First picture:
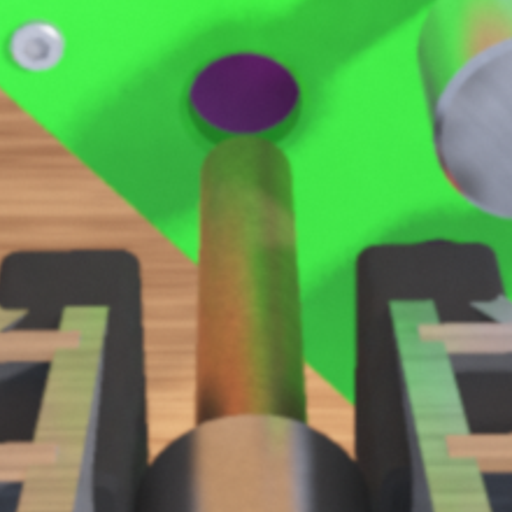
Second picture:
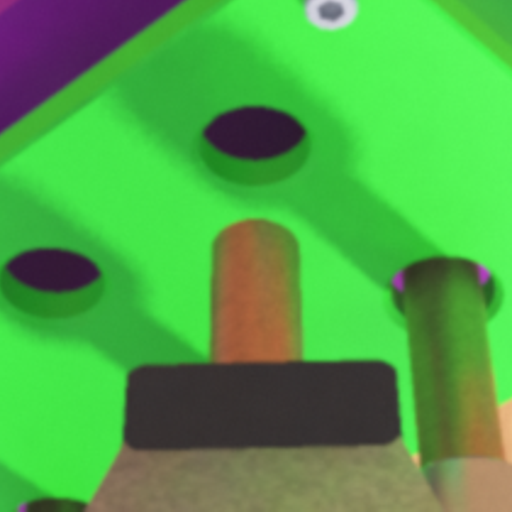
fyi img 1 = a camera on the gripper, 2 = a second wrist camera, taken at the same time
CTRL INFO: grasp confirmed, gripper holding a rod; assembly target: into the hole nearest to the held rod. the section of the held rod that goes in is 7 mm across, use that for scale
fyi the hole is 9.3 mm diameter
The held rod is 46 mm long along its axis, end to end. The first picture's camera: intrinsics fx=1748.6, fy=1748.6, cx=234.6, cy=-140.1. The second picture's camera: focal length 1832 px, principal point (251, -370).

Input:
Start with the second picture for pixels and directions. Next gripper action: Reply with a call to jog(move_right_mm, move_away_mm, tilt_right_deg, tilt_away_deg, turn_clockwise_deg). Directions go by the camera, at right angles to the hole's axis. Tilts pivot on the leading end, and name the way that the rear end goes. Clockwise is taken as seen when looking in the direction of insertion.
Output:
jog(0.0, 0.0, 0, 0, 0)
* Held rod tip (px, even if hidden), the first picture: (246, 169)
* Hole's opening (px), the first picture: (245, 107)
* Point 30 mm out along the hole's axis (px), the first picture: (249, 345)
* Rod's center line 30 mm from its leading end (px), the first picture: (251, 442)
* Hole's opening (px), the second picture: (254, 152)
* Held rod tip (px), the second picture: (255, 240)
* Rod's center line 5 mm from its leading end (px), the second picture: (255, 292)
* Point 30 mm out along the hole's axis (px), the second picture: (257, 483)
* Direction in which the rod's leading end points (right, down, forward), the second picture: [0.00, -0.51, 0.86]
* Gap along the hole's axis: 9.1 mm
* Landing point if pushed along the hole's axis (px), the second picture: (254, 152)
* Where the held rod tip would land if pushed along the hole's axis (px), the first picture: (245, 107)
